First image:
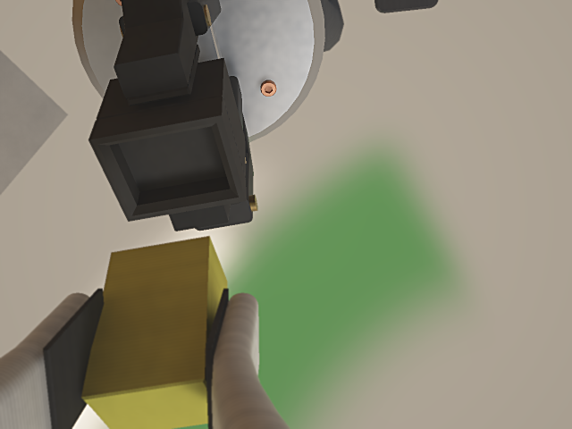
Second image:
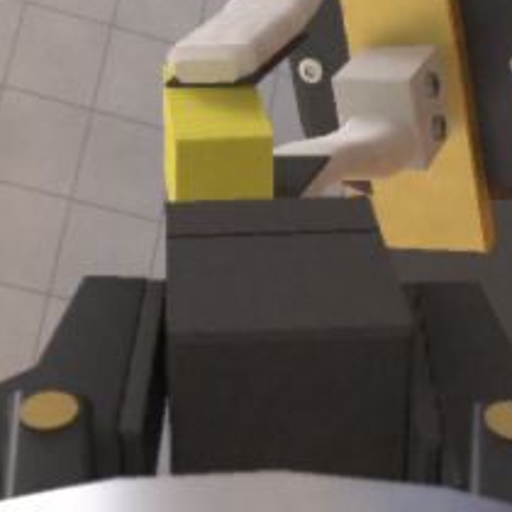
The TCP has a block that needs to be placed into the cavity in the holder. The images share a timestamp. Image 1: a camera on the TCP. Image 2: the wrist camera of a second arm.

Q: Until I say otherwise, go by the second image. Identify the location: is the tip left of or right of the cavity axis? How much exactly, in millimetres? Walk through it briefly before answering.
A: Tip at (225, 200), cavity at (267, 308)
Gap along the axis ≈ 22.3 mm
Pushed straight in, it lands at (236, 300)
Its miss has a component of 29.6 px left
Scale that way ≈ 9.71 px/mm
Offset = 29.6 / 9.71 = 3.0 mm
=> left, 3.0 mm

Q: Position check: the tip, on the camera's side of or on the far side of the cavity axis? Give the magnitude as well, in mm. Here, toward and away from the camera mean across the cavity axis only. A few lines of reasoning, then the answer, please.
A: The second image: tip at (225, 200), cavity at (267, 308)
The first image: tip at (171, 266), cavity at (171, 172)
Let g be the gap along the axis, d the offset away from the second image's camera, and s the offset to the right in the second image
s ≈ -3.1 mm
In the second image it looks 13.0 mm out along the axis: 0.53 g - 0.85 d - 0.02 s = 13.0
In the first image it looks 15.5 mm out along the axis: 0.6 g + 0.24 d - 0.76 s = 15.5
Solving: g = 22.4 mm, d = -1.2 mm
=> camera's side, 1.2 mm

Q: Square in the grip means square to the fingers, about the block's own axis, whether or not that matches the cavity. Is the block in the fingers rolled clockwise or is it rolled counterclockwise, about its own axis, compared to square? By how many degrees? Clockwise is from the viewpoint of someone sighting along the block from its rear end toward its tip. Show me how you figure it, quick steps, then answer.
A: Across its tip, its midline runs from (176, 203) to (273, 198)
Square in the fingers, that would run from (177, 210) to (272, 190)
So it's rolled about 10° counterclockwise
=> counterclockwise, 10°
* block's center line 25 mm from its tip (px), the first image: (157, 407)
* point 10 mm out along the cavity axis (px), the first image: (166, 205)
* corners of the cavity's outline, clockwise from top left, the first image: (107, 149), (211, 130), (230, 193), (136, 209)
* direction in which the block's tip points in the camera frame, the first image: [-0.07, -0.70, 0.72]
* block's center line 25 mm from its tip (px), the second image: (206, 118)
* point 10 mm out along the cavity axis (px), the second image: (259, 259)
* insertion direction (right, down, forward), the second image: [0.04, 0.26, -0.97]
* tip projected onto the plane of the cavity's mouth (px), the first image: (181, 184)
